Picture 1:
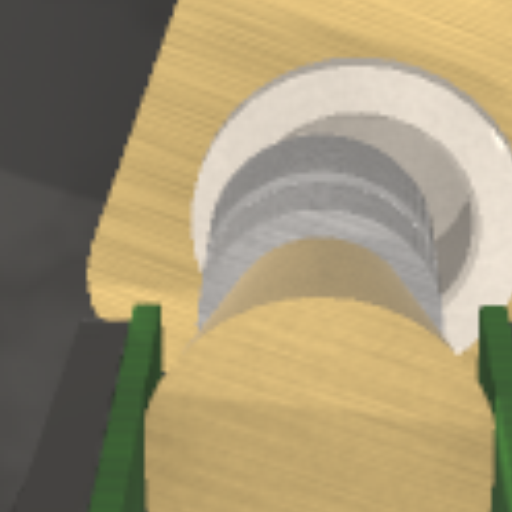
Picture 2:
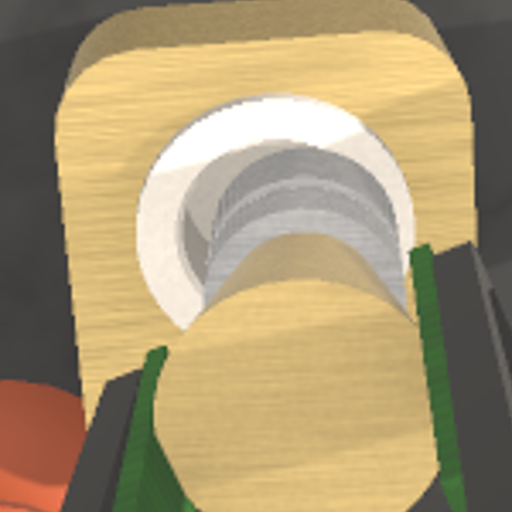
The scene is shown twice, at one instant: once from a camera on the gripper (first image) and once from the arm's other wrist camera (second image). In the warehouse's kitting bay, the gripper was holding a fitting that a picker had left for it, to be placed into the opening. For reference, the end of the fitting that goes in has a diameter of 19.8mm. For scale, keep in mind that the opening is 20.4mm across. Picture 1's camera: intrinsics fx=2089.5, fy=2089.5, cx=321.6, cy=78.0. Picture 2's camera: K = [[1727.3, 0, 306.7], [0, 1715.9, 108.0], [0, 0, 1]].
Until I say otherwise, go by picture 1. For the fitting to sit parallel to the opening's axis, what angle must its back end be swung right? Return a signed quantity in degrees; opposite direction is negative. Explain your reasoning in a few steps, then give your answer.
Leading end at (321, 235)
30 mm back along its center line: (319, 383)
If it were straight, that would be at (294, 382)
The difference has a component of 24.9 px right
At about 13.26 px/mm, that's 24.9 / 13.26 = 1.9 mm
Its back end leans asin(1.9 / 30) = 4° that way, so its leading end points left
Final answer: -4
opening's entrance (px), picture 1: (359, 227)
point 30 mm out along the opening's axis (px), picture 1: (340, 370)
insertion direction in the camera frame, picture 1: [0.07, -0.30, 0.95]
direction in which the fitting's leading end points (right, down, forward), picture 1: [0.00, -0.30, 0.95]
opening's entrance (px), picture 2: (275, 233)
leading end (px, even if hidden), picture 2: (305, 231)
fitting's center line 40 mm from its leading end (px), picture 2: (303, 401)
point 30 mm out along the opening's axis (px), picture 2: (288, 344)
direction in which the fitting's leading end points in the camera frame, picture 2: [0.00, -0.30, 0.95]
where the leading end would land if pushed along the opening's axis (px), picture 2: (304, 223)
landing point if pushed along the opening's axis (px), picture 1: (323, 225)
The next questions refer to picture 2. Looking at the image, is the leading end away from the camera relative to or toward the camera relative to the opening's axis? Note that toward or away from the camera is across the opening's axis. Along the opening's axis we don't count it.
toward
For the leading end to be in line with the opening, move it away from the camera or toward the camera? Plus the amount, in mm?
away, 0.8 mm
